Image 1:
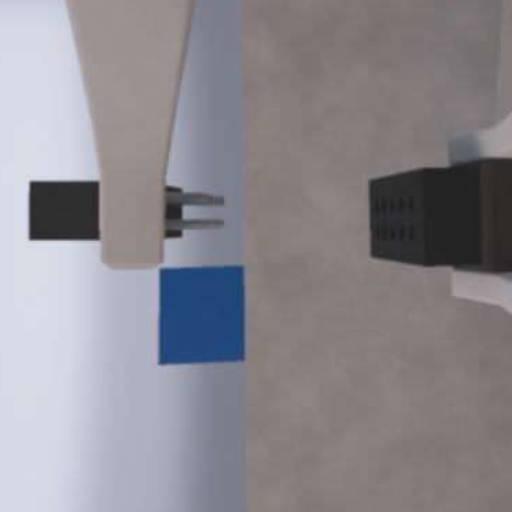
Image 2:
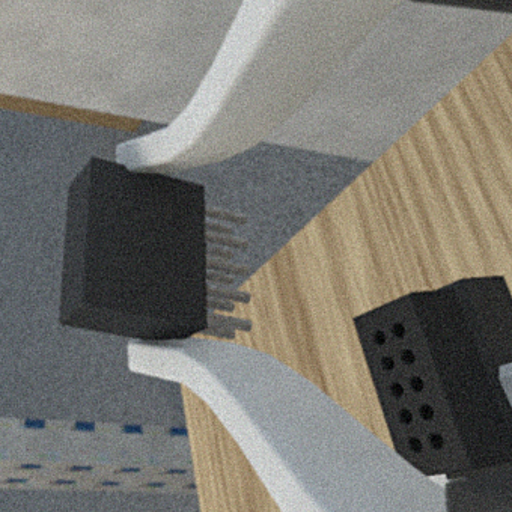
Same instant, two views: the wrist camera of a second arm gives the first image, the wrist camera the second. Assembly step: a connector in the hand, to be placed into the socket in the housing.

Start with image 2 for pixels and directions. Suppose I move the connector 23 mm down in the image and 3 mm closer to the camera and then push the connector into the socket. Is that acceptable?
No. Tilt the connector's back end 14 deg down in the image, pivoting on its leading end. Then make that move, and guide it straight in.
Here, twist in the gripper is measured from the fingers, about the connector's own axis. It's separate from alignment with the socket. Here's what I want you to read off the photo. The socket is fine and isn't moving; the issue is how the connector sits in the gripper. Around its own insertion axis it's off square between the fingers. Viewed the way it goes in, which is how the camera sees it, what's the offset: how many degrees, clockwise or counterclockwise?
20 degrees counterclockwise
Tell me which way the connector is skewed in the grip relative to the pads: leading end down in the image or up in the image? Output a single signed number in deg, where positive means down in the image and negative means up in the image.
+15
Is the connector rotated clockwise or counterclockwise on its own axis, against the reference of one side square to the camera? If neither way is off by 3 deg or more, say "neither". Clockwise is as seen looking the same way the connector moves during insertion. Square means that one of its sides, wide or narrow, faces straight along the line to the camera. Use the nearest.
counterclockwise
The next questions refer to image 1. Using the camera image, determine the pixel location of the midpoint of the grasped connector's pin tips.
(214, 212)
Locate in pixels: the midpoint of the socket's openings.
(392, 218)
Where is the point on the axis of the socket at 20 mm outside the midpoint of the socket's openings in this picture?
(285, 220)
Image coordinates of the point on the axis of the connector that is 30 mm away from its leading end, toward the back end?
(65, 211)
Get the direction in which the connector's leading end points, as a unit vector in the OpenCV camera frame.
[1.00, 0.00, 0.04]
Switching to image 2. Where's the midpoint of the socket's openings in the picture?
(406, 387)
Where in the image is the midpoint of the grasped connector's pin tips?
(238, 276)
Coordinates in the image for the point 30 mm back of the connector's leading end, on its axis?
(82, 241)
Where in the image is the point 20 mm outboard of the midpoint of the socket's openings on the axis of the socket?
(318, 399)
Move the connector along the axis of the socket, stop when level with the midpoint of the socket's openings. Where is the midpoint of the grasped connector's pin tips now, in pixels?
(375, 267)
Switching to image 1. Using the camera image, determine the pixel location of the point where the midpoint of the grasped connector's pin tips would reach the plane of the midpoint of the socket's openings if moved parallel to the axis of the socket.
(360, 208)
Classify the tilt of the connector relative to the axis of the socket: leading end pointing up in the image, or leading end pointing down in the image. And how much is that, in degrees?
down, 1 deg
